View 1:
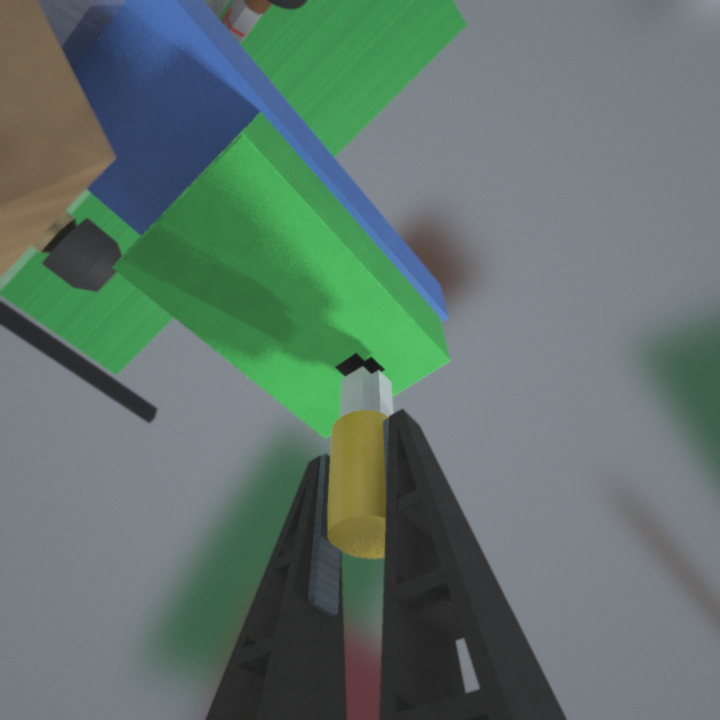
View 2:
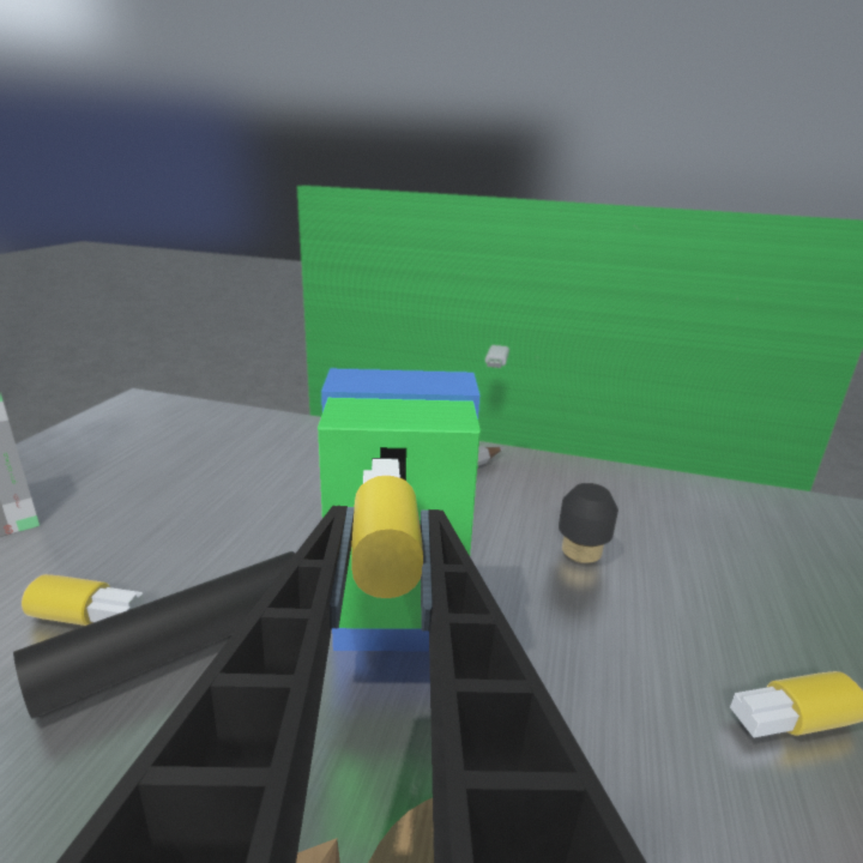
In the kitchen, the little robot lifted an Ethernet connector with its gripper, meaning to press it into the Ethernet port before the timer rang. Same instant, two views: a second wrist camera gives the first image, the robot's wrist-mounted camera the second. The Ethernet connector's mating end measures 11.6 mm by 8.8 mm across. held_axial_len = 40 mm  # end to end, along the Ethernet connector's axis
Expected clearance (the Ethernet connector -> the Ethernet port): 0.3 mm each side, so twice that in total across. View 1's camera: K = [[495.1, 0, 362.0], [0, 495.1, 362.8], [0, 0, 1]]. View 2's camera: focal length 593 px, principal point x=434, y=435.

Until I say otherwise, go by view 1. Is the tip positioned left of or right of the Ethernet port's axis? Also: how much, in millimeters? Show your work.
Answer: Tip at x=366, y=385, Ethernet port at x=360, y=374
Gap along the axis ≈ 6.2 mm
Pushed straight in, it lands at x=366, y=370
Its miss has a component of 5.9 px right
Scale that way ≈ 3.91 px/mm
Offset = 5.9 / 3.91 = 1.5 mm
=> right, 1.5 mm

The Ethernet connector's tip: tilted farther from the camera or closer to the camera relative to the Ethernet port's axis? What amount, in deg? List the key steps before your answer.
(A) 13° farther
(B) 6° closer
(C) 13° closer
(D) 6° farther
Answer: If it were straight, the Ethernet connector would be seen about 39° from end-on
It's seen about 45° from end-on
Its rear end leans 45 - 39 = 6° farther from the camera, so its tip points closer to the camera
=> B

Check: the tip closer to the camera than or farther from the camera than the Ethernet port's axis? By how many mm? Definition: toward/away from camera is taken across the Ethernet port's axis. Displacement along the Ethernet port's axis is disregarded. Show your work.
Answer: View 1: tip at x=366, y=385, Ethernet port at x=360, y=374
View 2: tip at x=384, y=479, Ethernet port at x=393, y=467
Let g be the gap along the axis, d the offset away from view 1's camera, and s the offset to the right in view 1
s ≈ 1.5 mm
In view 1 it looks 2.6 mm out along the axis: 0.62 g + 0.79 d - 0.01 s = 2.6
In view 2 it looks 3.2 mm out along the axis: 0.48 g - 0.7 d - 0.53 s = 3.2
Solving: g = 6.1 mm, d = -1.5 mm
=> closer, 1.5 mm

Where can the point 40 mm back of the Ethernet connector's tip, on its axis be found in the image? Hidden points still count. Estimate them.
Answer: x=369, y=537

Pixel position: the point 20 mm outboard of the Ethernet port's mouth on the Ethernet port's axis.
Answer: x=360, y=429

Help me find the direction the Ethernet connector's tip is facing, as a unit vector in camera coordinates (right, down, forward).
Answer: [-0.01, -0.67, 0.74]

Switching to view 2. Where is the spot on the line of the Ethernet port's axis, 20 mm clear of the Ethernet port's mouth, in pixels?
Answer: x=390, y=507

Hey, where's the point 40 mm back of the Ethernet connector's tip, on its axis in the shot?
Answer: x=387, y=564

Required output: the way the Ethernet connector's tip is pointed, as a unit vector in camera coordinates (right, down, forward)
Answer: [-0.09, -0.36, 0.93]

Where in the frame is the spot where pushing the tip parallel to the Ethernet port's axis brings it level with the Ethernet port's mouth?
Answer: x=385, y=467

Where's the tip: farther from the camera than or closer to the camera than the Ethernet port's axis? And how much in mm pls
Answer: farther, 0.3 mm

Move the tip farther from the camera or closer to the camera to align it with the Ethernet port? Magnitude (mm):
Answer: closer, 0.3 mm
